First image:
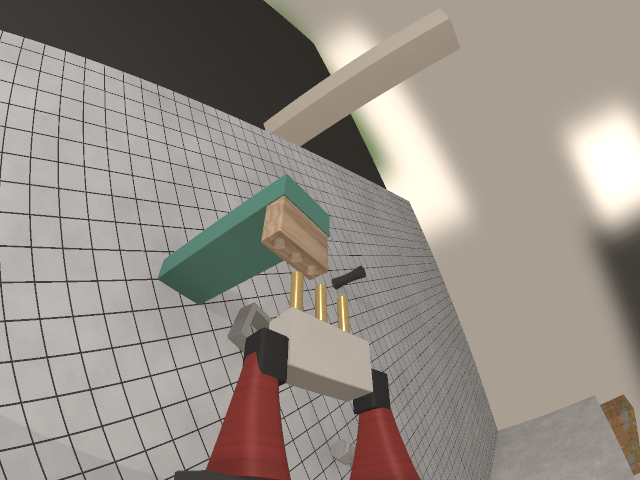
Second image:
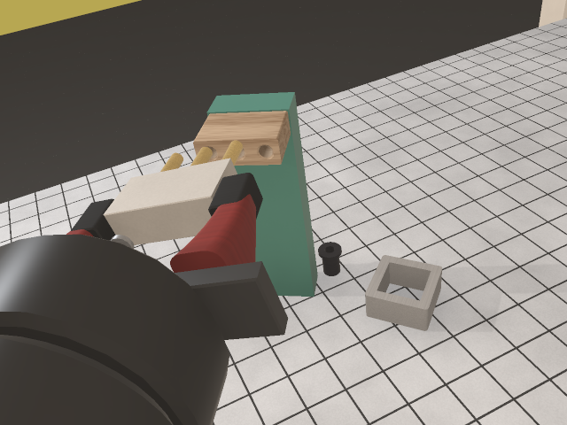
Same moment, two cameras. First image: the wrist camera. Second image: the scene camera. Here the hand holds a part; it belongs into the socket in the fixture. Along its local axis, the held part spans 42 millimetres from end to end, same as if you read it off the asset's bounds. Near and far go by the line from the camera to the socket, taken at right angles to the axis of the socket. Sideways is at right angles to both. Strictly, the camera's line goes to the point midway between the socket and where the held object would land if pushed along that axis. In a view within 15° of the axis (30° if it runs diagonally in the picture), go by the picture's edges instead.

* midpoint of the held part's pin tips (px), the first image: (320, 287)
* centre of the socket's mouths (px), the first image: (295, 257)
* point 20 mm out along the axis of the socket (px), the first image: (293, 291)
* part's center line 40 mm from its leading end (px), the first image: (321, 380)
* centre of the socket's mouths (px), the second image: (237, 153)
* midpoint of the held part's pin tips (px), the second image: (206, 152)
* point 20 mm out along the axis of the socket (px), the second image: (225, 180)
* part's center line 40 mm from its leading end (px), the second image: (166, 219)
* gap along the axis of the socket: 26.2 mm
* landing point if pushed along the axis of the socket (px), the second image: (224, 117)
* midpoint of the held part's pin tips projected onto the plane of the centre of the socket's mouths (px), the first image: (320, 240)

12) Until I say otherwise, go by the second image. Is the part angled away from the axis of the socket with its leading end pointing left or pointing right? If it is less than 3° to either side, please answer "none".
none

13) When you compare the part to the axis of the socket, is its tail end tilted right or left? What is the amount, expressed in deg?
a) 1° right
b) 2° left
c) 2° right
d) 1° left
b

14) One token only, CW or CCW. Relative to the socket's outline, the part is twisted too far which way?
CCW

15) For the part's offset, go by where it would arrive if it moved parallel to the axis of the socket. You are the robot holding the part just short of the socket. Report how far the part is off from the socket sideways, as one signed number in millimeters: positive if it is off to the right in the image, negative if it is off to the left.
-10.7 mm

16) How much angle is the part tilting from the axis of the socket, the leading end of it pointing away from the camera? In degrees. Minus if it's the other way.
1

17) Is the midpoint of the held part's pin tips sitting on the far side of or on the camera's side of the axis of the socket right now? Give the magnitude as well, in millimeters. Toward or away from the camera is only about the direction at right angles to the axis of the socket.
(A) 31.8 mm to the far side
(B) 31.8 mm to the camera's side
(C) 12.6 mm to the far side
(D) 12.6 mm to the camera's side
D

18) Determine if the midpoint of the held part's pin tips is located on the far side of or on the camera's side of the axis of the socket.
camera's side
